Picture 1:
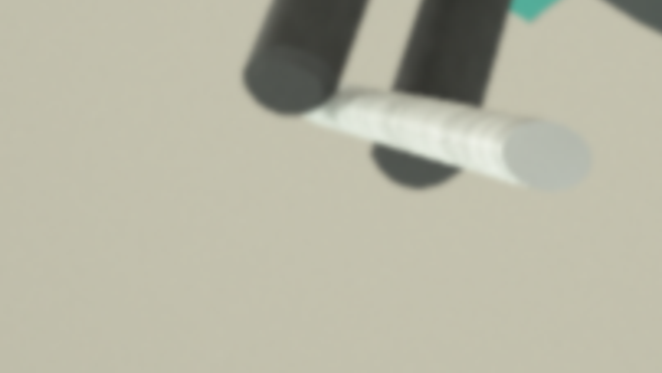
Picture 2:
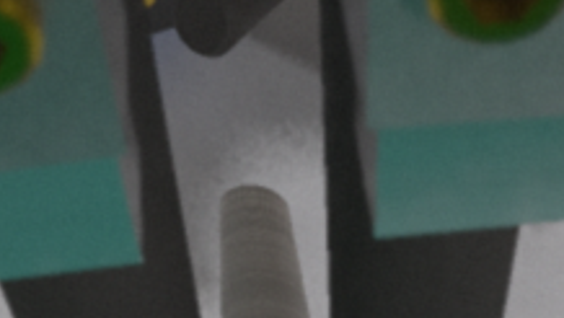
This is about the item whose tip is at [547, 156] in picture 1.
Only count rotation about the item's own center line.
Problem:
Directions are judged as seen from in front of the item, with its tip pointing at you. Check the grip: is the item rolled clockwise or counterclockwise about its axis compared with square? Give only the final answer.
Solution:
counterclockwise

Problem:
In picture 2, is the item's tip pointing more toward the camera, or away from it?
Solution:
away
